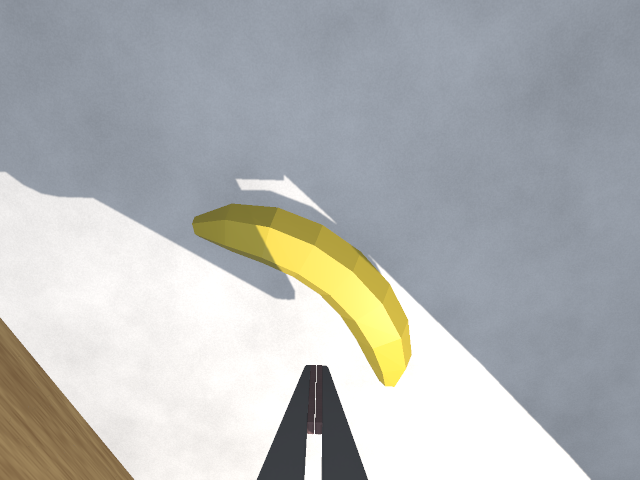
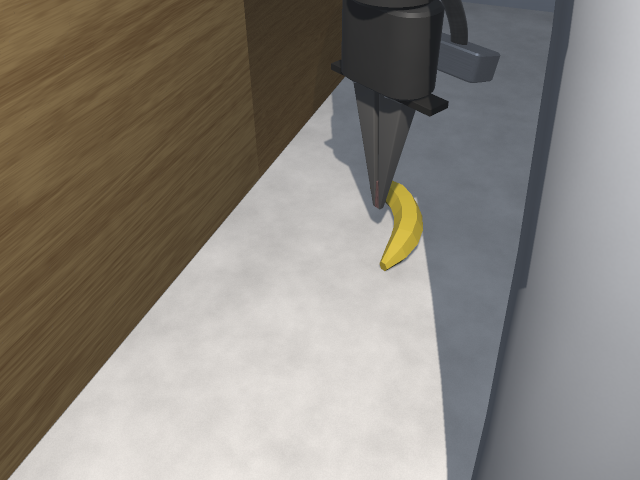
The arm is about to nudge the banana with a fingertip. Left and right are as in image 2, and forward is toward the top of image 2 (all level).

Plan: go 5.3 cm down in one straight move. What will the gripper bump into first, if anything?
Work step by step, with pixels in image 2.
Path of the gripper's tip: (378, 206) to (375, 252)
Height above the table: 3.3 cm to -2.0 cm
After 3.4 cm, a finger hits the table at (374, 236).
Answer: The table
